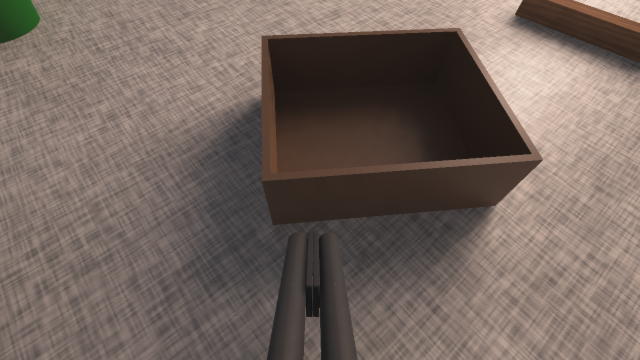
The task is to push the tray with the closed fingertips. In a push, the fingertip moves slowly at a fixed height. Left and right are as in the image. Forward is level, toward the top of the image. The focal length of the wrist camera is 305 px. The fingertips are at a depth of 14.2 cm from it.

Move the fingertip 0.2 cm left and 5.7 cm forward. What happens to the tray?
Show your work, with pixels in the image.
The push goes from (313, 243) to (311, 148).
In the image, it goes mostly up.
The center of mass is at (372, 125). Projected to the push's height, it's at (376, 108).
The push's line passes left of the center of mass.
Pushing up, left of the center of mass, turns it clockwise.
Answer: It slides, and turns clockwise by about 15° (seen from above).

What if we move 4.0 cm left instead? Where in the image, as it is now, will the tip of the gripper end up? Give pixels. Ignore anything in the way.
(226, 242)

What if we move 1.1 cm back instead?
(312, 267)

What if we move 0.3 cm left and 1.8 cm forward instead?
(307, 208)
